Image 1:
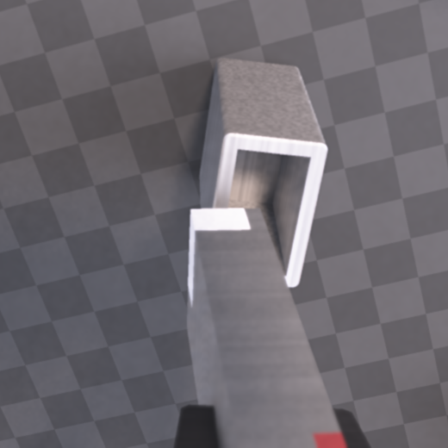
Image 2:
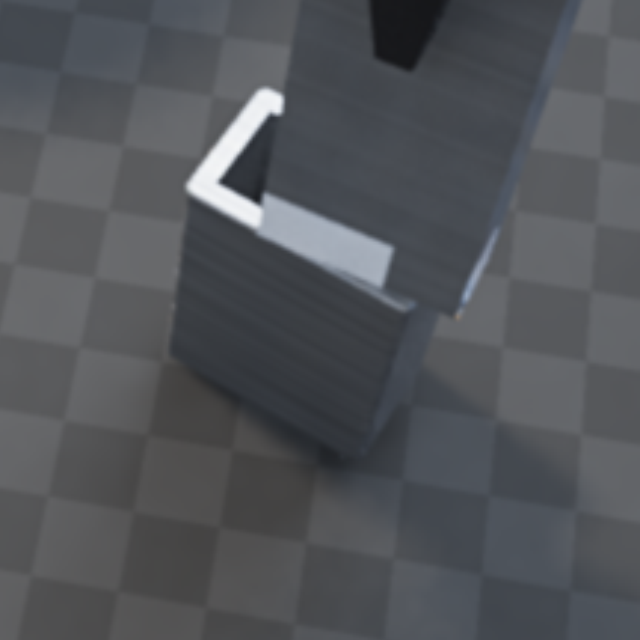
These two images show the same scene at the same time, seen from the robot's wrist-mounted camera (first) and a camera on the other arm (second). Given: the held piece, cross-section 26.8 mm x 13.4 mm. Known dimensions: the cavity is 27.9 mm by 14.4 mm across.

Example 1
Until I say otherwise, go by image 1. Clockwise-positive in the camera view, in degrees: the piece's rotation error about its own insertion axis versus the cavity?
-5°
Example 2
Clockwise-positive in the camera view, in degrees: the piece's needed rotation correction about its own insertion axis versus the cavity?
5°
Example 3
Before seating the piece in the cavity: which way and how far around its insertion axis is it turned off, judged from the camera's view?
counterclockwise 5°
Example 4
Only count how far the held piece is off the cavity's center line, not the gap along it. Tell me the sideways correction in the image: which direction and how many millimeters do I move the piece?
Right, 9 mm
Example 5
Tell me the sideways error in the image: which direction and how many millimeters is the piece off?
Left, 9 mm
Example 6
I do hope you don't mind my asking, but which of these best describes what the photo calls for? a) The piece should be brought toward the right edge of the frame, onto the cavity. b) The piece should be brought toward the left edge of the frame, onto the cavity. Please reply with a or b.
a
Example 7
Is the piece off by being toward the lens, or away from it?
Away from the lens, 7 mm.
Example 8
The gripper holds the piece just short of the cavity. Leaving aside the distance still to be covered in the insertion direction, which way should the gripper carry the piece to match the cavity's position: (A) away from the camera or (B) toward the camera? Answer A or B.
B
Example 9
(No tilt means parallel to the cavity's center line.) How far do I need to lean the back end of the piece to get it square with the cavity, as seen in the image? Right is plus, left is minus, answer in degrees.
-5°
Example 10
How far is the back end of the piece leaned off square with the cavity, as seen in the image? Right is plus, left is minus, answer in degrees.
5°
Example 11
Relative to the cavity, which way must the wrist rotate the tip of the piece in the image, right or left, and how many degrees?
Right, 5 degrees
